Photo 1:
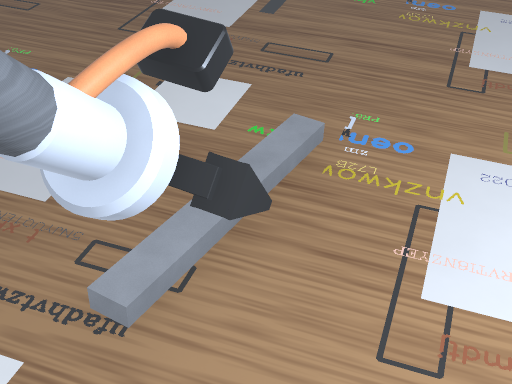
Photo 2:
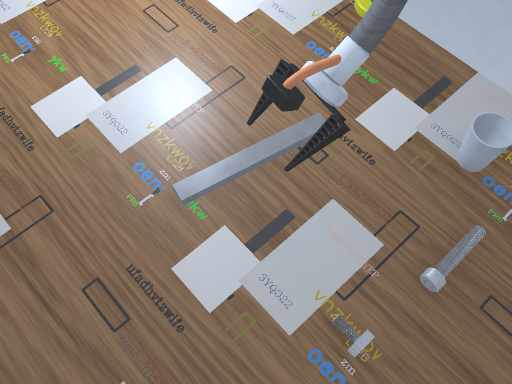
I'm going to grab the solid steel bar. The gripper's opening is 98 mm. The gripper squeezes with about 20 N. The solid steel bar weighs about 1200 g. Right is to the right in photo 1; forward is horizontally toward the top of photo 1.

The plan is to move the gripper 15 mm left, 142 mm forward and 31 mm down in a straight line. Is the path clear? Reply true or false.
false
